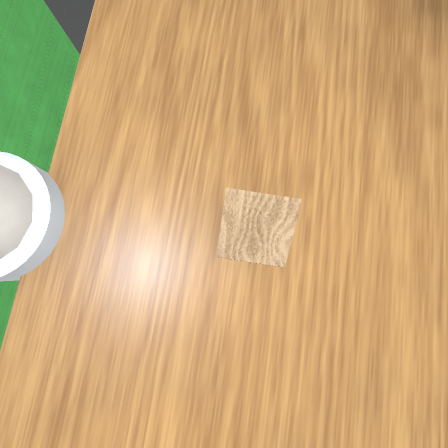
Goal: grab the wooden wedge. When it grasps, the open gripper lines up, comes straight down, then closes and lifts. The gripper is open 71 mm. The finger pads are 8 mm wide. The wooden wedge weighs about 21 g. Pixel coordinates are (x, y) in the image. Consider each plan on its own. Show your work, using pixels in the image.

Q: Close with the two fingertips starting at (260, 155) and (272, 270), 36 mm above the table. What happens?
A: Way in: clear.
Between the pads: nothing. They close 7 mm short of it.
Answer: The fingers miss it, and close on air.

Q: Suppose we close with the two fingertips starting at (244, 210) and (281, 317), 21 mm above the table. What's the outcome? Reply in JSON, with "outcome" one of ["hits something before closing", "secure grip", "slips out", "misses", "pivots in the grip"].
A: Way in: a finger hits the wooden wedge at (249, 201).
Answer: {"outcome": "hits something before closing"}
